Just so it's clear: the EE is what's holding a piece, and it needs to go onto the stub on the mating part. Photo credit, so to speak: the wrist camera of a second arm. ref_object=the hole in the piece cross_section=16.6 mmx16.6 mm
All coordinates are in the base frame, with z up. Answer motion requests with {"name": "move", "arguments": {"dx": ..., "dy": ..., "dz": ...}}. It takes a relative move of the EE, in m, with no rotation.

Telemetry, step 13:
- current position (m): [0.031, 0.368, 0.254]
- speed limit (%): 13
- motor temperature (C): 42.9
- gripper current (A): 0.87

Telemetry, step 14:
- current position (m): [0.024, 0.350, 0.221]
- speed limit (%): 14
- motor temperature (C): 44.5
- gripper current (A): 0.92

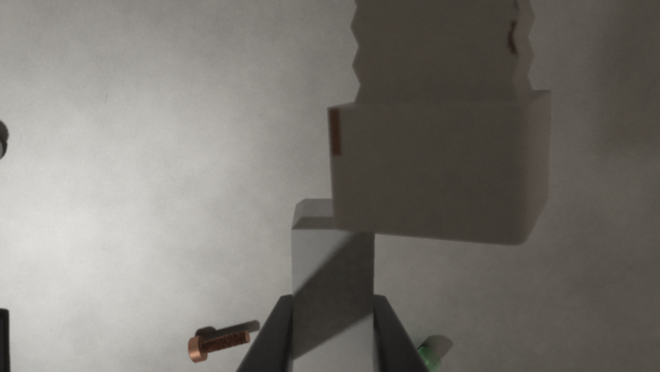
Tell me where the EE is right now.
[0.024, 0.350, 0.221]

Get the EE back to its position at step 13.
{"name": "move", "arguments": {"dx": 0.007, "dy": 0.018, "dz": 0.033}}

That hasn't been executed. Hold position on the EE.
{"name": "move", "arguments": {"dx": 0.000, "dy": 0.000, "dz": 0.000}}
